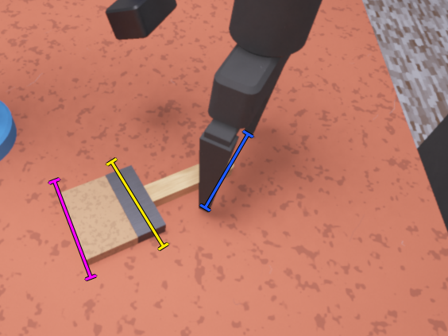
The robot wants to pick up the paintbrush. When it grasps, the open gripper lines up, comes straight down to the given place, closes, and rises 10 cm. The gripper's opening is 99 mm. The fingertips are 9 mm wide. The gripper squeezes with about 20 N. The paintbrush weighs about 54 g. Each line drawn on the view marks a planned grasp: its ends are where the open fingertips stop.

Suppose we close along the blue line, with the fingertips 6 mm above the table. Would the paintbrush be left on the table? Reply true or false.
true
